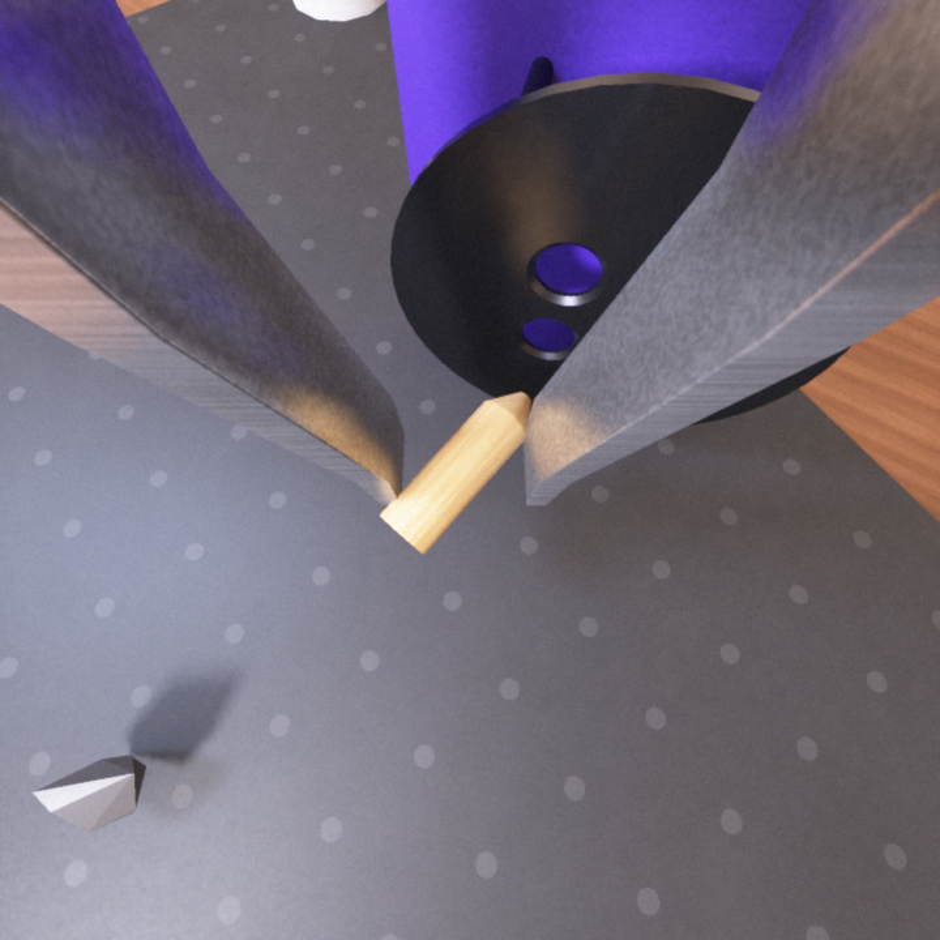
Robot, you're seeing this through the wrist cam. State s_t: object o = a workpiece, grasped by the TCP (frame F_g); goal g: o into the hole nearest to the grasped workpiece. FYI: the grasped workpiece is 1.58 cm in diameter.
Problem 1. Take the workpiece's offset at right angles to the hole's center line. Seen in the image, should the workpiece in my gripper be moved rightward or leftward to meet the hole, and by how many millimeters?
Rightward, 2 mm
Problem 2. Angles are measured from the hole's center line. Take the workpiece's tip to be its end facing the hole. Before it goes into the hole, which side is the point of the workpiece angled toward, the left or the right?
It's angled toward the right.
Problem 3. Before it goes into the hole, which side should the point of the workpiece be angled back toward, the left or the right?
It should be angled back toward the left.
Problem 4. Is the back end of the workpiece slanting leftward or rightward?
It slants leftward.
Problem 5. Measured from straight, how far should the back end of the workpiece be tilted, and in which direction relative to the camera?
2°, toward the camera
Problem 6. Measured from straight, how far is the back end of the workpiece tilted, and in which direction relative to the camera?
2°, away from the camera
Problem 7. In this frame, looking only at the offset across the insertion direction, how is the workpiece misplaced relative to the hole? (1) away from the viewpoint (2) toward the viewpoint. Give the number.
1
